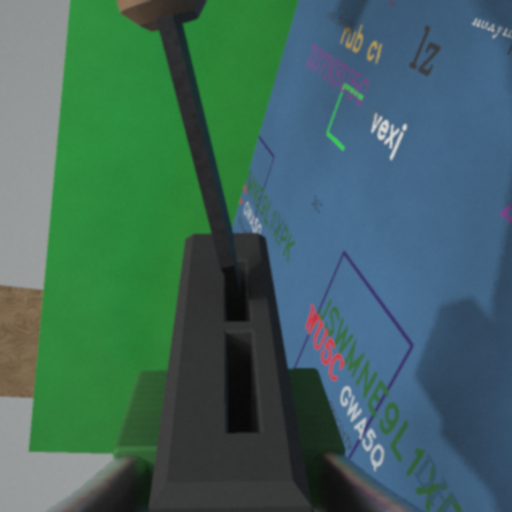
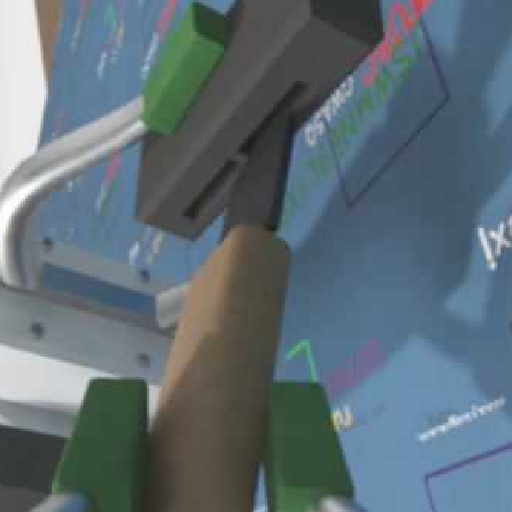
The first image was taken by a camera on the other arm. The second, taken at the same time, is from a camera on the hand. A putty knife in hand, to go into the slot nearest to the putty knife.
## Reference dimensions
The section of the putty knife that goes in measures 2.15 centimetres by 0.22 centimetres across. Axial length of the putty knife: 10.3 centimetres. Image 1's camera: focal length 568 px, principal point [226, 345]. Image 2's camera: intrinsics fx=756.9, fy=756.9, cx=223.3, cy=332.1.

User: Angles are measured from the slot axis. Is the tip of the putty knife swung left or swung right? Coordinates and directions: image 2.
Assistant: It's swung right.
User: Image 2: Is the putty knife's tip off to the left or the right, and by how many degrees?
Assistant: The right, 7°
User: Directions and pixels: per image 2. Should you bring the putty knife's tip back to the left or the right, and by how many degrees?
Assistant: The left, 7°
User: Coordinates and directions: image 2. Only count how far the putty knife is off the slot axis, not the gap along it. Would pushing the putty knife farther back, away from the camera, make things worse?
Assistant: Yes
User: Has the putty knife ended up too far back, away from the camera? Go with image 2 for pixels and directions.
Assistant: Yes
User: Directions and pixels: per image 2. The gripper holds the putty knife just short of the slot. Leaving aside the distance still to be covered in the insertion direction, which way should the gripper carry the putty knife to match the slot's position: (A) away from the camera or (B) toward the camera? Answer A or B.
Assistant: B
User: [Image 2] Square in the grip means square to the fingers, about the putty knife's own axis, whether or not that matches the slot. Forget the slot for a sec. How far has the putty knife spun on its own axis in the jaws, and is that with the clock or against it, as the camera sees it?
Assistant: 29 degrees with the clock
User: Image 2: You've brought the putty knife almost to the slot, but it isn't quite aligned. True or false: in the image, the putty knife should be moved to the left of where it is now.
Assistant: False
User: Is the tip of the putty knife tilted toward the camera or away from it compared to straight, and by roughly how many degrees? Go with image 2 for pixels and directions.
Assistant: Away from the camera, 13°
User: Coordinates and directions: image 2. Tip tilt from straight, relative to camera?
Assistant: 13° away from the camera.
